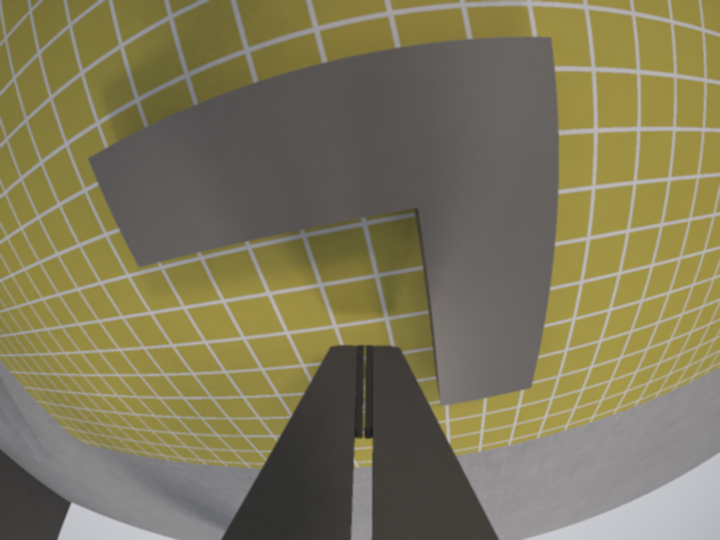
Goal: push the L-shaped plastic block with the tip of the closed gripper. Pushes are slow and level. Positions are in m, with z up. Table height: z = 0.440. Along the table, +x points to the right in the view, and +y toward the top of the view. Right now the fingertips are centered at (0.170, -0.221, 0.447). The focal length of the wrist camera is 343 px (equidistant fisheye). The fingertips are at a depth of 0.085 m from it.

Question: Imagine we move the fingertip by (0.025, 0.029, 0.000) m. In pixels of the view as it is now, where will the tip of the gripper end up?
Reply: (485, 253)

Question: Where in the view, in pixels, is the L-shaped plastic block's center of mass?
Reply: (393, 219)

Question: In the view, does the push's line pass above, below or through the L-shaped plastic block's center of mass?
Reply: Below it

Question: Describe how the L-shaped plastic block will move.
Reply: It slides, and turns counterclockwise by about 25° (seen from above).

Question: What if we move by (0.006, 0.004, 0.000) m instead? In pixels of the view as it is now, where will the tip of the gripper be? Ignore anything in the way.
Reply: (391, 339)

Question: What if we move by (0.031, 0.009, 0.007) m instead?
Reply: (500, 345)

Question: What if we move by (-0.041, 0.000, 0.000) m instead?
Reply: (214, 343)

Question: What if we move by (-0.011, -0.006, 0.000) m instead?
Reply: (322, 366)
